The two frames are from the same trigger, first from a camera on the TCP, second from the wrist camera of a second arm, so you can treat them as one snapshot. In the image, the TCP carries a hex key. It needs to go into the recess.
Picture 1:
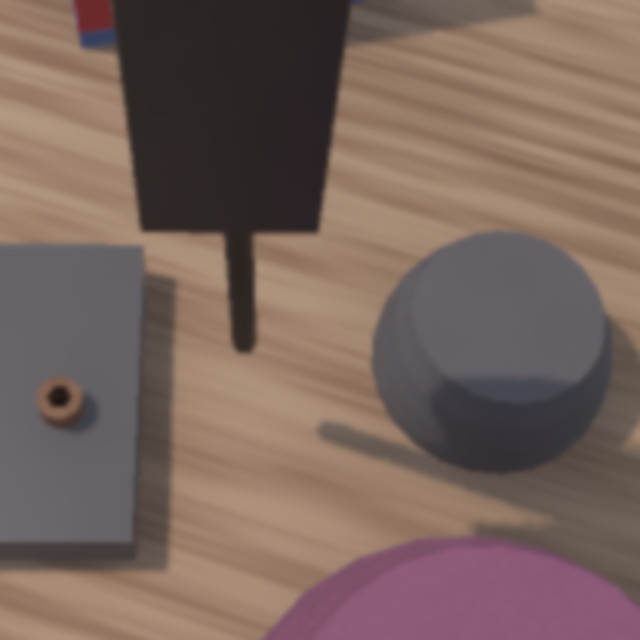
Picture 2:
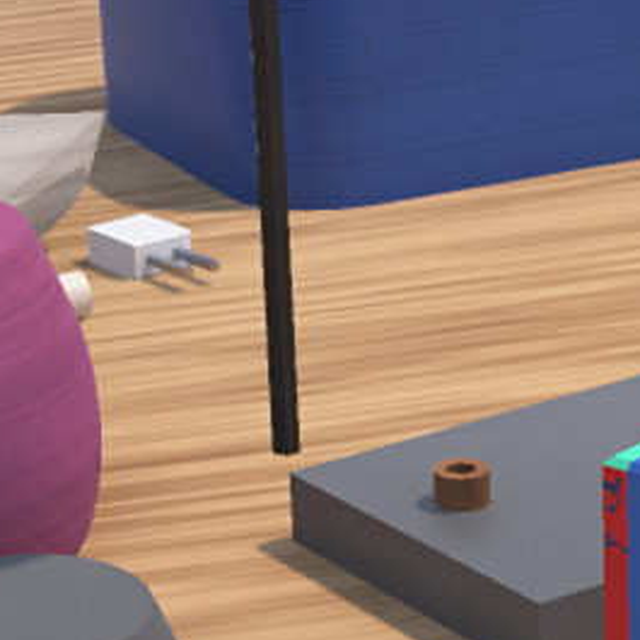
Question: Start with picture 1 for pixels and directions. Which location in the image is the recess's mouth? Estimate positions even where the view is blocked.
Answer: (59, 397)
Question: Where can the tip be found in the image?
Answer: (244, 344)
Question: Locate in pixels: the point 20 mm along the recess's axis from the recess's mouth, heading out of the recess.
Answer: (41, 336)
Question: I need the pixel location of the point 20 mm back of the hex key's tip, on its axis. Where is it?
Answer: (241, 282)
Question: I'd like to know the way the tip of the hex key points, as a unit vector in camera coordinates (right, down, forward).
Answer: [0.00, 0.40, 0.92]
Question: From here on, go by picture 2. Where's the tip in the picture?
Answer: (286, 451)
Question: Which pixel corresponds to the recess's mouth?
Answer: (461, 468)
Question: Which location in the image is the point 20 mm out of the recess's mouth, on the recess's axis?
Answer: (455, 303)
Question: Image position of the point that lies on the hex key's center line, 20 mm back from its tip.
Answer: (277, 274)
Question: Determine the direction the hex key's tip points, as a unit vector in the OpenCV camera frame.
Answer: [0.10, 0.97, 0.24]
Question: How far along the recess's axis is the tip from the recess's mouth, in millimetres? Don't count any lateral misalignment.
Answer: 10 mm
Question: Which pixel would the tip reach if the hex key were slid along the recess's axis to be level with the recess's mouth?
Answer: (290, 533)
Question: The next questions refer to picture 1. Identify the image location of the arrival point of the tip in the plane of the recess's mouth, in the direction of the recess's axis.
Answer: (243, 373)
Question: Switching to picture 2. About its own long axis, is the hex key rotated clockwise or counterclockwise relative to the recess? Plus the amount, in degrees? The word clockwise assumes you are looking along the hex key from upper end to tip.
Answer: Unclear from this view: somewhere between 13° clockwise and 17° counterclockwise. I'd look again from closer, or from another side.
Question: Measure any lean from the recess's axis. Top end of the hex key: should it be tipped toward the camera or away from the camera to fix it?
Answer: toward
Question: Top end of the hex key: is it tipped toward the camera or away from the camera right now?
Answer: away
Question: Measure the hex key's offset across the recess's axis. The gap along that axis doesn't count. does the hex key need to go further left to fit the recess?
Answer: no
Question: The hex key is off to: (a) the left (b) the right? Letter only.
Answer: a
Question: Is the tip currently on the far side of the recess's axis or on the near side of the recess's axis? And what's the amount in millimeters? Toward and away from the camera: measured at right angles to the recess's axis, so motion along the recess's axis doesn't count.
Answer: 18 mm to the near side
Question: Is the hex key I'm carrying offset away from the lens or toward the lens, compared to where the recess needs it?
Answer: It's offset toward the lens.
